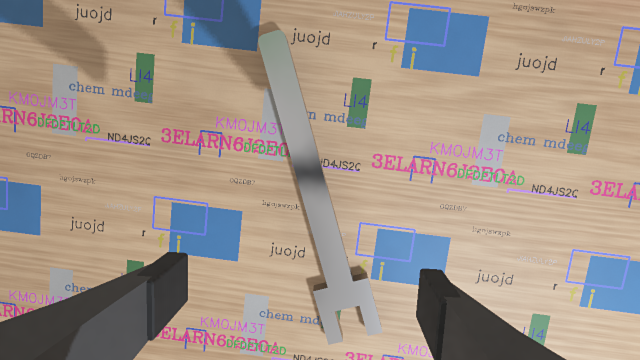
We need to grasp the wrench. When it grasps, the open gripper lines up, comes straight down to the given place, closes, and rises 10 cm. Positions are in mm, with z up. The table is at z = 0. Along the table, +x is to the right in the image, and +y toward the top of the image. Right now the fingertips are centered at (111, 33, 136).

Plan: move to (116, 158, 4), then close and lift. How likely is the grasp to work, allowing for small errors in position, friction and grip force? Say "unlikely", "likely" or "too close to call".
unlikely

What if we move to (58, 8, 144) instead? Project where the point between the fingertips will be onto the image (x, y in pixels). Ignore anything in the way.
(151, 356)

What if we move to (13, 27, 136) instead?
(42, 295)

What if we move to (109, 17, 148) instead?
(292, 343)
